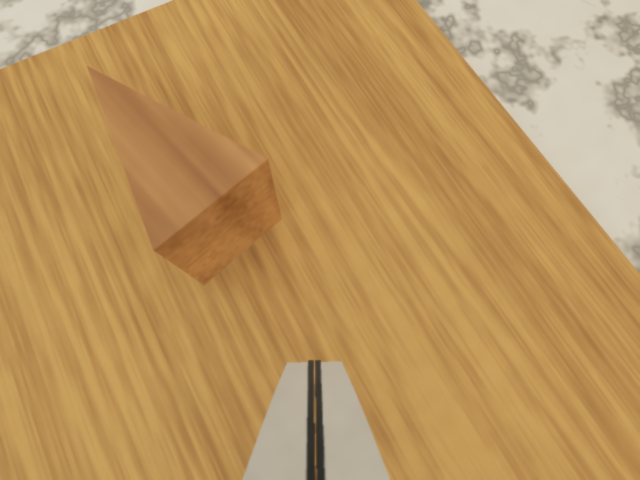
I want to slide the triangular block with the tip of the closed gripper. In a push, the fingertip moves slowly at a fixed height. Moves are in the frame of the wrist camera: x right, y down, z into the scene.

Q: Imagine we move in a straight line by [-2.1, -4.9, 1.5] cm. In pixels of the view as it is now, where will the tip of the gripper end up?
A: [240, 187]

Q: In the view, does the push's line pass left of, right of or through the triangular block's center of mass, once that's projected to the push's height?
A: Right of it

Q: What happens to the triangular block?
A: It slides, and turns counterclockwise by about 20° (seen from above).
